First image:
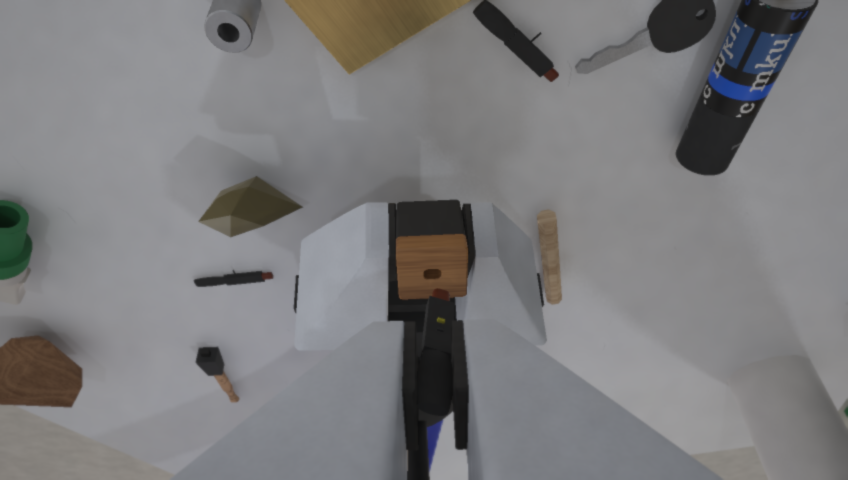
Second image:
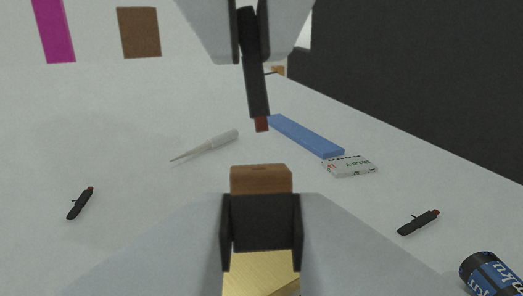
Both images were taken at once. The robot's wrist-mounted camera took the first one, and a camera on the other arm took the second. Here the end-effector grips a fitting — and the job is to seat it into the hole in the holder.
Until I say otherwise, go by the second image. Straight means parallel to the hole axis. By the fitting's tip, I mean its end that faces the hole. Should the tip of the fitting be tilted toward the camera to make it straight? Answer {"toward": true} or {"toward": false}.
{"toward": false}
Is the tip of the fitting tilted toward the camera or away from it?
toward
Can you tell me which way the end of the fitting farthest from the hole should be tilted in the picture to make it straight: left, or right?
Right
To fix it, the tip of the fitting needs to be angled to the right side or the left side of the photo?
It needs to be angled to the left side.
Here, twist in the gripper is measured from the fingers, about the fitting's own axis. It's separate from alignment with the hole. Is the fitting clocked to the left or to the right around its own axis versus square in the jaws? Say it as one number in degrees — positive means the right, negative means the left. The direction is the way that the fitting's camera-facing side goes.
-18.0
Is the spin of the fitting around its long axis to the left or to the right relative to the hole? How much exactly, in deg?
left, 17.9°
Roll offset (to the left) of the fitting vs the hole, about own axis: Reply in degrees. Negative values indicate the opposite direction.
17.9
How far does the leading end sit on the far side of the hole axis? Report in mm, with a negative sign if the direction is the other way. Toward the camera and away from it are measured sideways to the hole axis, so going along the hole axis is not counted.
3.0
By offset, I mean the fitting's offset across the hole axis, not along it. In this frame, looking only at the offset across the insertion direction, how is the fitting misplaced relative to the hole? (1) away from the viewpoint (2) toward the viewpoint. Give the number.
1
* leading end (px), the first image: (441, 293)
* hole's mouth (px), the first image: (432, 274)
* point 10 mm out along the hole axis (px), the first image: (434, 299)
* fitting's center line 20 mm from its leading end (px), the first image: (437, 340)
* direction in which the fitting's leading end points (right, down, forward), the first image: [0.06, -0.41, 0.91]
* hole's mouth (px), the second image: (259, 168)
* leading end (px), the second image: (262, 131)
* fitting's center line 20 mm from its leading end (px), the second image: (253, 71)
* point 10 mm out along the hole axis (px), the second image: (258, 137)
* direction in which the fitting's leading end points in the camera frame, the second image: [0.14, 0.99, -0.05]
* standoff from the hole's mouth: 11.6 mm
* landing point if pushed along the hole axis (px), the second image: (263, 166)
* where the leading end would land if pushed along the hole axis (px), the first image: (438, 265)
